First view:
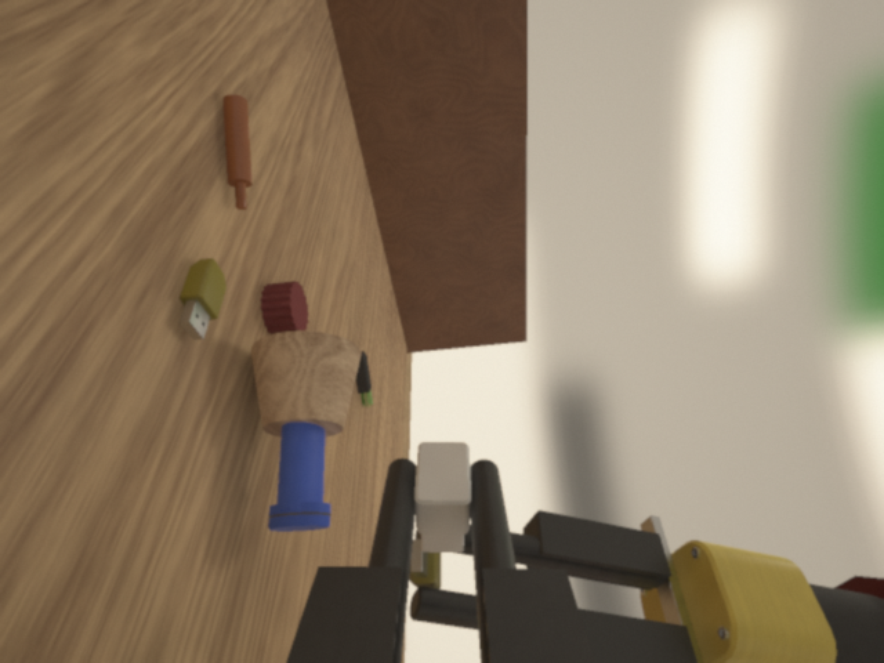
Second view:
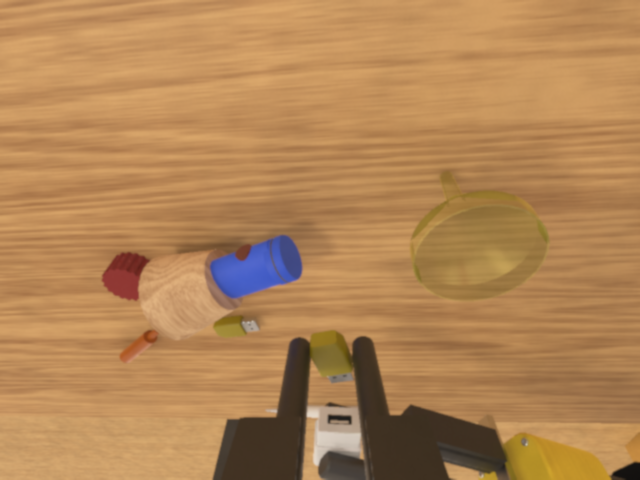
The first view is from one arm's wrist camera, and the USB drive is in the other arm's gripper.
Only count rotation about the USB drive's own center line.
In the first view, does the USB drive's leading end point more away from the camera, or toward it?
Toward
